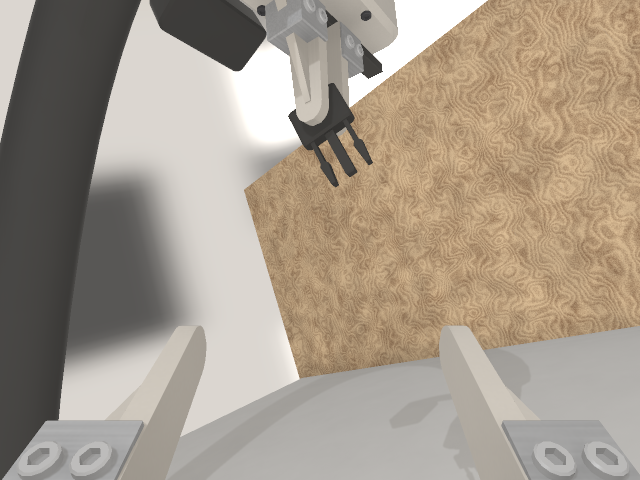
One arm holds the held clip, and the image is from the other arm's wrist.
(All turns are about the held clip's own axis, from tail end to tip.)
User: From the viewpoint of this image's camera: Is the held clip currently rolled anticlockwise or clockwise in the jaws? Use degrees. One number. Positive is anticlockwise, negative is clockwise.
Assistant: -14
